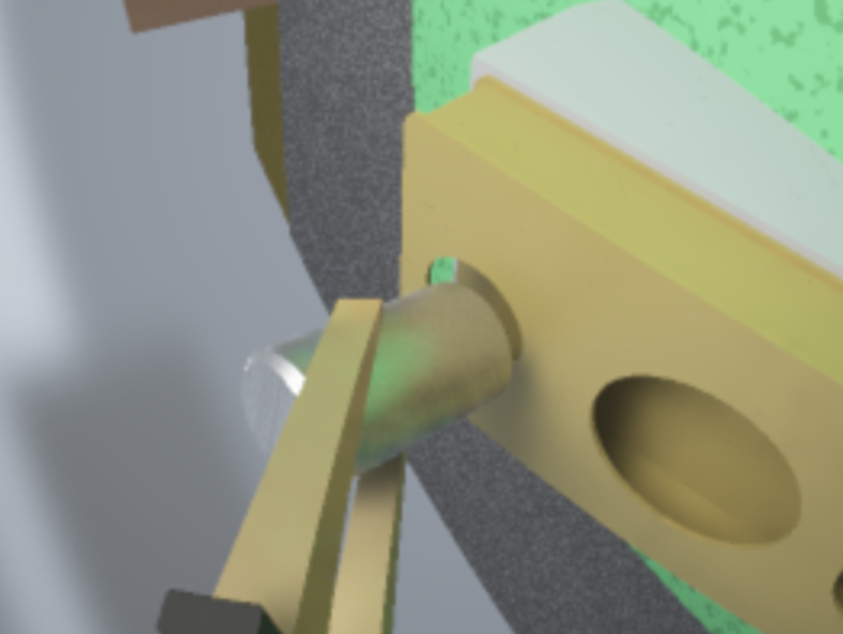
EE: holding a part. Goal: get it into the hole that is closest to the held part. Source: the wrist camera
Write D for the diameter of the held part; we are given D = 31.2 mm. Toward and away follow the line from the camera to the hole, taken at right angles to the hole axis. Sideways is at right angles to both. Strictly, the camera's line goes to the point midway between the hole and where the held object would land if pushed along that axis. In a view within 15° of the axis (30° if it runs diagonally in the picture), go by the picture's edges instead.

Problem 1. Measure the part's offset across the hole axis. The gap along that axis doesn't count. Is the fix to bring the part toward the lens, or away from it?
Away from the lens, 3 mm.
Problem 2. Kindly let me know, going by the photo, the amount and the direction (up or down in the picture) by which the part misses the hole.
Down, 4 mm
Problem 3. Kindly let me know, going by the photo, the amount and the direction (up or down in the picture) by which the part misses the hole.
Down, 4 mm
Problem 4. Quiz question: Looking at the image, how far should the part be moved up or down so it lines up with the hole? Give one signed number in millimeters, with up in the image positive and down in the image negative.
+4 mm
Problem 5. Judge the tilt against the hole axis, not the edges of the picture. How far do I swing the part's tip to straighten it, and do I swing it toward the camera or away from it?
14°, toward the camera
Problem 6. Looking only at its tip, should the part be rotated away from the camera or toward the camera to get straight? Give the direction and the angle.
Toward the camera, 14°
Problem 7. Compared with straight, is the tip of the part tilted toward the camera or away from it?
The tip is tilted 14° away from the camera.
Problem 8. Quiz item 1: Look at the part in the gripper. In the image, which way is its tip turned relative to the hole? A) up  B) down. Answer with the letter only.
B
